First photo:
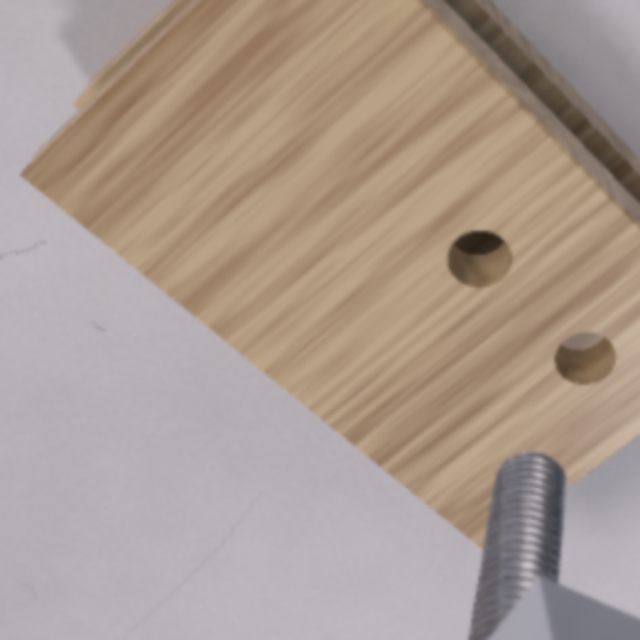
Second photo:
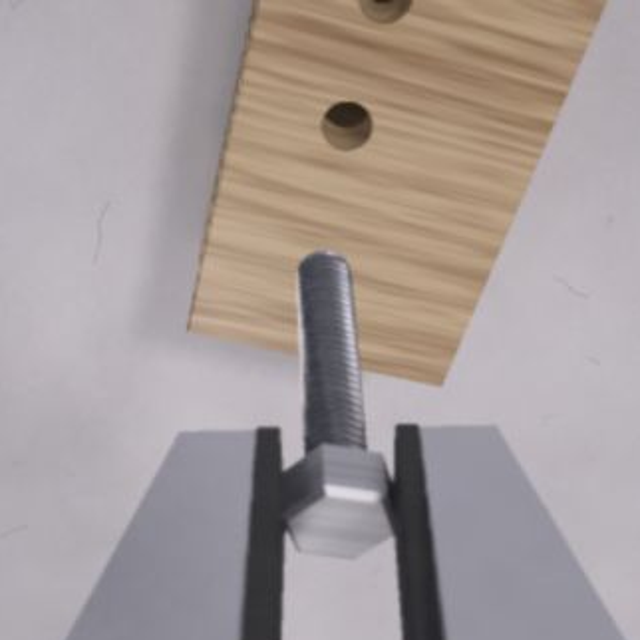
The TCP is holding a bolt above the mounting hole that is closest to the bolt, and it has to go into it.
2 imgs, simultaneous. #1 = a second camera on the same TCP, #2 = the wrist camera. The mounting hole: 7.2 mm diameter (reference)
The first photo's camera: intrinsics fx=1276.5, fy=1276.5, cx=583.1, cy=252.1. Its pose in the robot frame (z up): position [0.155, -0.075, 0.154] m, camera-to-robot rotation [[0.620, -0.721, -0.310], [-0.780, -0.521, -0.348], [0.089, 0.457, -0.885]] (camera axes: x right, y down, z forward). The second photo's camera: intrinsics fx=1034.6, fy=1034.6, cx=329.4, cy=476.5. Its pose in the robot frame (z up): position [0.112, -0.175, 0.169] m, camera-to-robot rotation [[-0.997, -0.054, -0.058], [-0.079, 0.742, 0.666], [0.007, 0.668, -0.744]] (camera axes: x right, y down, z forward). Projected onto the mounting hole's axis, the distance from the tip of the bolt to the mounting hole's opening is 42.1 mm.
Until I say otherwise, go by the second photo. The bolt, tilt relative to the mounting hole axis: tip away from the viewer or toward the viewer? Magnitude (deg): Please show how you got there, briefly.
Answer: If it were straight, the bolt would be seen about 31° from end-on
It's seen about 38° from end-on
Its back end leans 38 - 31 = 7° away from the viewer, so its tip points toward the viewer
=> toward, 7°
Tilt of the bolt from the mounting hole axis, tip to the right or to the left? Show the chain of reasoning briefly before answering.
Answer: Tip at (323, 271)
30 mm back along its center line: (337, 483)
If it were straight, that would be at (324, 453)
The difference has a component of 11.9 px to the right
At about 11.46 px/mm, that's 11.9 / 11.46 = 1.0 mm
Its back end leans asin(1.0 / 30) = 2° that way, so its tip points to the left
=> left
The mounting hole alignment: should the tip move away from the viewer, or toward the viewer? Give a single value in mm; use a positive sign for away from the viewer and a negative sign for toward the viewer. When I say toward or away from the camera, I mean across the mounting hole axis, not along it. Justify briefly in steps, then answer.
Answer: The second photo: tip at (323, 271), mounting hole at (347, 126)
The first photo: tip at (531, 479), mounting hole at (479, 259)
Let g be the gap along the axis, d the offset away from the second photo's camera, and s the offset to the right in the second photo
s ≈ -3.3 mm
In the second photo it looks 14.6 mm out along the axis: 0.39 g + 0.92 d + 0.03 s = 14.6
In the first photo it looks 18.0 mm out along the axis: 0.46 g - 0.47 d + 0.75 s = 18.0
Solving: g = 42.4 mm, d = -2.0 mm
=> 2.0
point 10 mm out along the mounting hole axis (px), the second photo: (348, 157)
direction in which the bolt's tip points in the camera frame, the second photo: [-0.05, -0.76, 0.65]
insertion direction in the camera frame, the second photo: [-0.01, -0.67, 0.74]
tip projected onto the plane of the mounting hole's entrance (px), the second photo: (322, 112)
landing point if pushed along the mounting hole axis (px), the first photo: (511, 244)
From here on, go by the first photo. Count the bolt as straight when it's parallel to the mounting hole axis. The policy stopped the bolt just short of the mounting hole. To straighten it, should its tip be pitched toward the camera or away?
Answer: Its tip should be pitched toward the camera.
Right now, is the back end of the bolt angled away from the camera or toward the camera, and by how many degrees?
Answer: Toward the camera, 2 degrees
